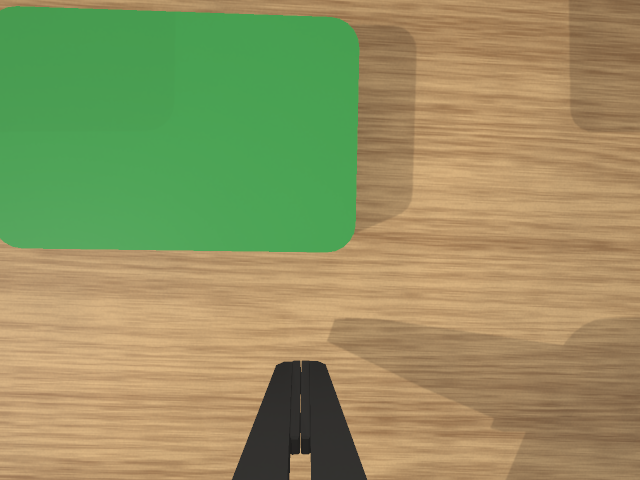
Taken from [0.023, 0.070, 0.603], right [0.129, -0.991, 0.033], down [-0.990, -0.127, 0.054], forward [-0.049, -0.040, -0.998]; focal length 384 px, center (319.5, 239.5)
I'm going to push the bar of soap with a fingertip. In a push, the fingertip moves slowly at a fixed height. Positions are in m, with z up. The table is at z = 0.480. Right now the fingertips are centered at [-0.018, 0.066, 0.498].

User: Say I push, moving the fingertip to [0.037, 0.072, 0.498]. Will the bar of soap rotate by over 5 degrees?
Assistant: Yes

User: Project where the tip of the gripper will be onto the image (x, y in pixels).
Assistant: [305, 164]

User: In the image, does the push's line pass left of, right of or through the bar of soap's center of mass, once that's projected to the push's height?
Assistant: Right of it

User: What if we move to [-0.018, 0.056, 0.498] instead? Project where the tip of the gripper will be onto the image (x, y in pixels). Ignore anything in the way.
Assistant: [338, 372]

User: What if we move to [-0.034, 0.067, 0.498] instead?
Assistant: [292, 423]
